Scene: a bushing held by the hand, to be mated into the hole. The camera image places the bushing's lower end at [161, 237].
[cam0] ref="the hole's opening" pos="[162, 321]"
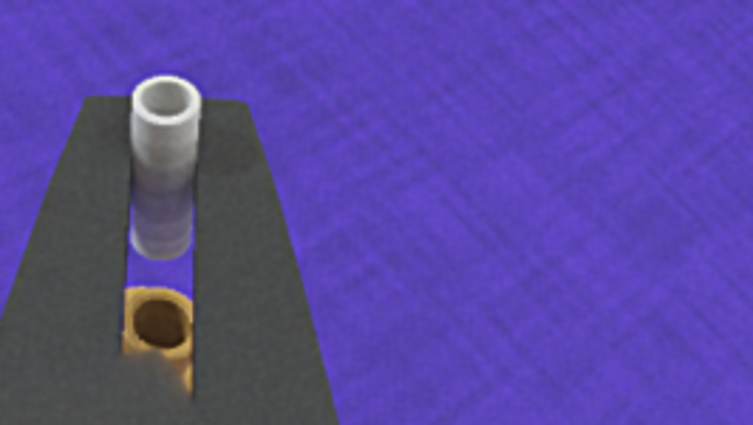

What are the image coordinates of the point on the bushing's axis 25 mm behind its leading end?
[166, 100]
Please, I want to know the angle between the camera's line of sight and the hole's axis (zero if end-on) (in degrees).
34 deg
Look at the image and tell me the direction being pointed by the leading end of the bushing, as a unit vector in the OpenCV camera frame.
[0.00, 0.71, 0.70]
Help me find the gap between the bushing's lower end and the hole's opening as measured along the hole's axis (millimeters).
14.1 mm
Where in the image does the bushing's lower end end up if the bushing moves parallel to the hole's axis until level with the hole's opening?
[139, 296]
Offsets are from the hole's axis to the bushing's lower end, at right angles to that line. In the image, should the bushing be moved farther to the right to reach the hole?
Yes
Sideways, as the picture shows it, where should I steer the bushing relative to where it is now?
Further right
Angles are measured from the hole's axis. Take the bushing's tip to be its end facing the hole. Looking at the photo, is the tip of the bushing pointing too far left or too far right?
It's pointing too far right.
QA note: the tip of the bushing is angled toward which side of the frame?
Right
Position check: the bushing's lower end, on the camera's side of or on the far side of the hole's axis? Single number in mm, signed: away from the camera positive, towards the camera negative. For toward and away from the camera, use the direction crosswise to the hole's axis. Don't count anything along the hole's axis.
+2.5
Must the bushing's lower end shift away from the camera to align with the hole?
no
